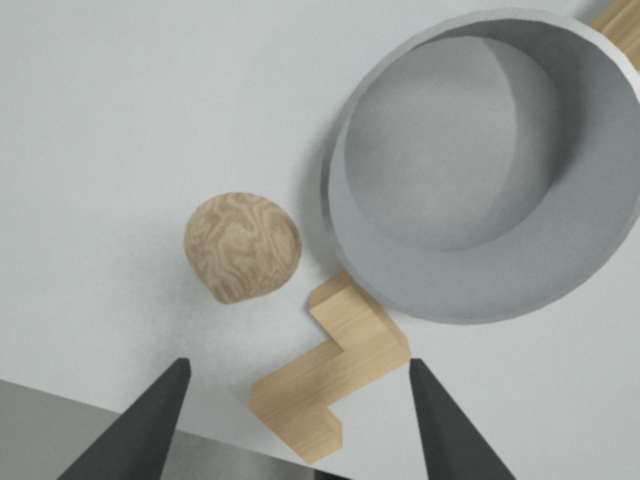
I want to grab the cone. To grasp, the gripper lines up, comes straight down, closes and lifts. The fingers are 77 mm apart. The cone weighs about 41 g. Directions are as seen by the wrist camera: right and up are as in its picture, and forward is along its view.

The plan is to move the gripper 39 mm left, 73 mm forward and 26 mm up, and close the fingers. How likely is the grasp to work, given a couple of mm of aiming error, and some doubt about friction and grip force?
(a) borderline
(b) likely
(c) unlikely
a
